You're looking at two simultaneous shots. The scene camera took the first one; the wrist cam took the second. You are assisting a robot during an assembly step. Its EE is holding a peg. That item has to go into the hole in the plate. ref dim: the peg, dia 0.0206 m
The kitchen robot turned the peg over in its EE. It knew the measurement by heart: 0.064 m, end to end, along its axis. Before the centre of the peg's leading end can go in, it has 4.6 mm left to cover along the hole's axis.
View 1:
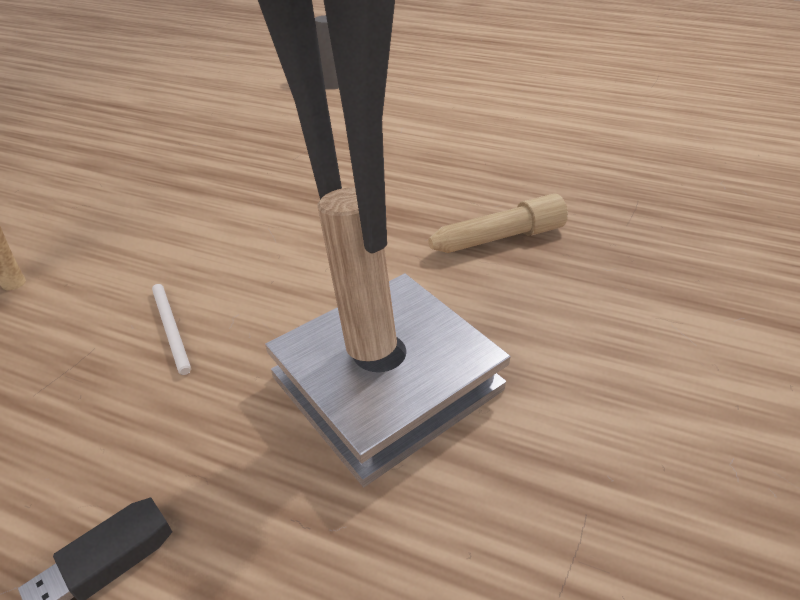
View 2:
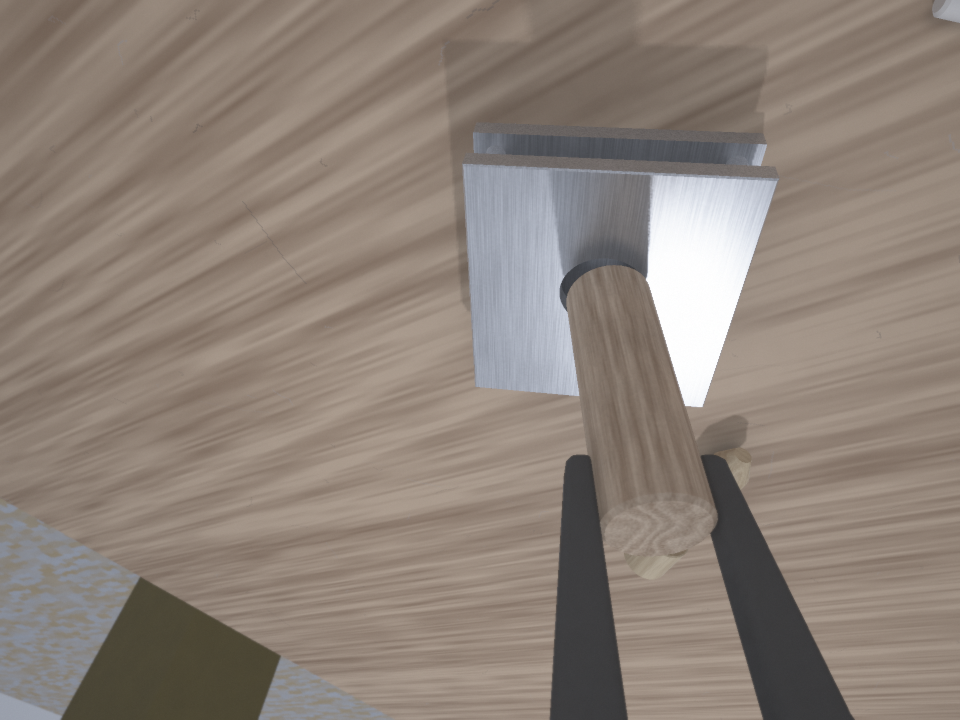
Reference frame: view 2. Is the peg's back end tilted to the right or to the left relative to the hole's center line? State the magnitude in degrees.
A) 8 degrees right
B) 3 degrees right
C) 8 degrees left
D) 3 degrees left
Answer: A

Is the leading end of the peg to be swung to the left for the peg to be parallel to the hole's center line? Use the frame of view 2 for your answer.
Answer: No

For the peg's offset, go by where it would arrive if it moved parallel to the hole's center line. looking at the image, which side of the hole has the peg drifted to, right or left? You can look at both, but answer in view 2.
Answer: right

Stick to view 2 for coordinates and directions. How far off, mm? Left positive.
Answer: -1 mm

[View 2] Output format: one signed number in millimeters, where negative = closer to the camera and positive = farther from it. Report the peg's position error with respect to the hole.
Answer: -3

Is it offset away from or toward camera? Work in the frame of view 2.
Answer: Toward
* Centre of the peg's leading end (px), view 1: (371, 345)
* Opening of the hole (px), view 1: (379, 351)
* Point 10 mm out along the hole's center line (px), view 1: (378, 334)
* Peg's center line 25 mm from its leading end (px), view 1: (363, 294)
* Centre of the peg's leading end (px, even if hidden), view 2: (607, 296)
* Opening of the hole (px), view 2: (602, 293)
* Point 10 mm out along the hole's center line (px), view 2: (601, 319)
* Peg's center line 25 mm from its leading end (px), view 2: (623, 368)
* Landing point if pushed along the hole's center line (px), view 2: (607, 285)
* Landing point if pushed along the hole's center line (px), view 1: (372, 353)

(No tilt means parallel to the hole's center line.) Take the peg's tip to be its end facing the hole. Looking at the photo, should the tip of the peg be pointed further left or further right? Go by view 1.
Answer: It should be pointed further left.

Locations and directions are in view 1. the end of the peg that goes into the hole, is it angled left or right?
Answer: right
